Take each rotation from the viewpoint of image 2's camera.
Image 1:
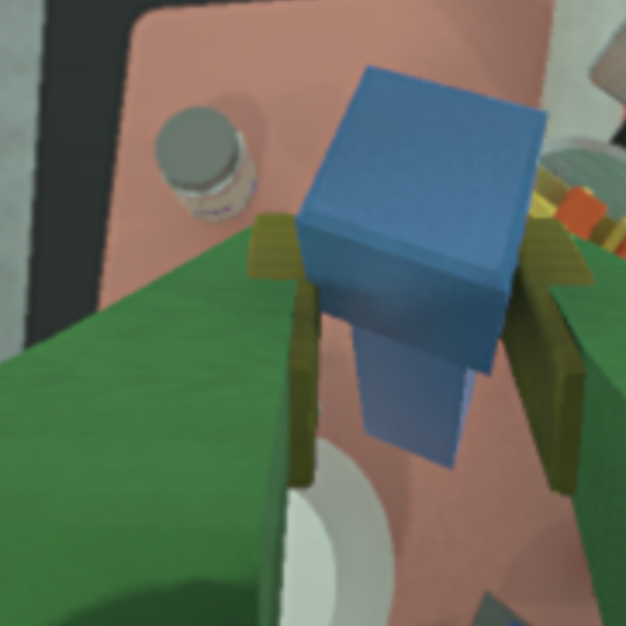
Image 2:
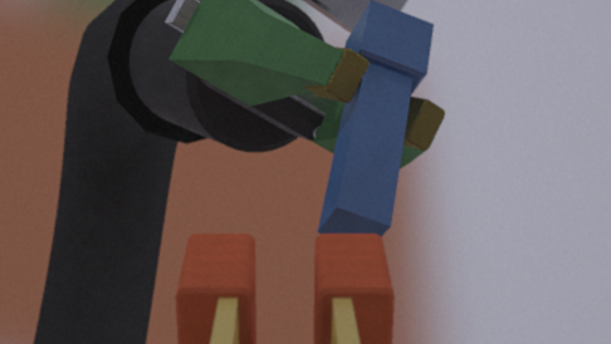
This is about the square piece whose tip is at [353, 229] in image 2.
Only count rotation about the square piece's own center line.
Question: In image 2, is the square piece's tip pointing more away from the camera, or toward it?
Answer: toward

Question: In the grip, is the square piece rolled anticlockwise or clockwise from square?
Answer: anticlockwise
